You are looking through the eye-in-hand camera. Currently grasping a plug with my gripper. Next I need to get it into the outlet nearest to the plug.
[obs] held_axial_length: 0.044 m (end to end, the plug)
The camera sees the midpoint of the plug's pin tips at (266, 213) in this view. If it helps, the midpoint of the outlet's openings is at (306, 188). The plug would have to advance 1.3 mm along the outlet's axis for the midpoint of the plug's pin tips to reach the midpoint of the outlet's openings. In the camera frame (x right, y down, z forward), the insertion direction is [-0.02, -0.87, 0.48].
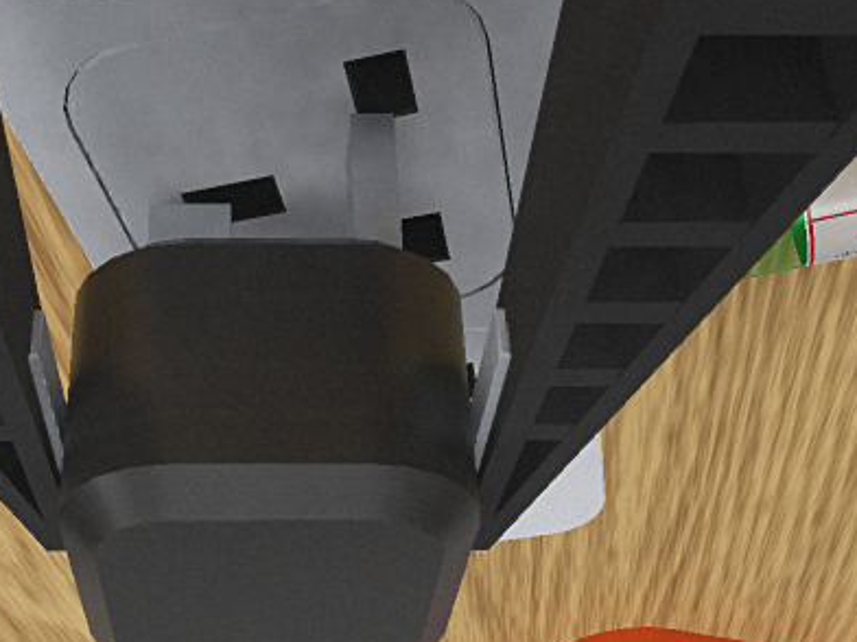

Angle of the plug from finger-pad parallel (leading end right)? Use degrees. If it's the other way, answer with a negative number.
0
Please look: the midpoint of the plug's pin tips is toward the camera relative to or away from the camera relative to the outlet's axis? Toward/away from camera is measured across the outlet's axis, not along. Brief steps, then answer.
Leading end at (266, 213), outlet at (306, 188)
Gap along the axis ≈ 1.3 mm
Pushed straight in, it lands at (265, 203)
Its miss has a component of 13.2 px away from the camera
Scale that way ≈ 6.87 px/mm
Offset = 13.2 / 6.87 = 1.9 mm
Answer: Away
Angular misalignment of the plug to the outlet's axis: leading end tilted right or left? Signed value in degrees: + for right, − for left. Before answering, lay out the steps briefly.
Leading end at (266, 213)
30 mm back along its center line: (267, 474)
If it were straight, that would be at (273, 471)
The difference has a component of 5.7 px left
At about 11.19 px/mm, that's 5.7 / 11.19 = 0.5 mm
Its back end leans asin(0.5 / 30) = 1° that way, so its leading end points right
Answer: 1
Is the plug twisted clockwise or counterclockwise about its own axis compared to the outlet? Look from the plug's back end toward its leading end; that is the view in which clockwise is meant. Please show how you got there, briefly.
Across its leading end, its midline runs from (151, 213) to (381, 213)
Matched to the outlet, that would run from (157, 232) to (379, 193)
So it's rolled about 15° clockwise
Answer: Clockwise
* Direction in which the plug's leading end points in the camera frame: [0.00, -0.88, 0.47]
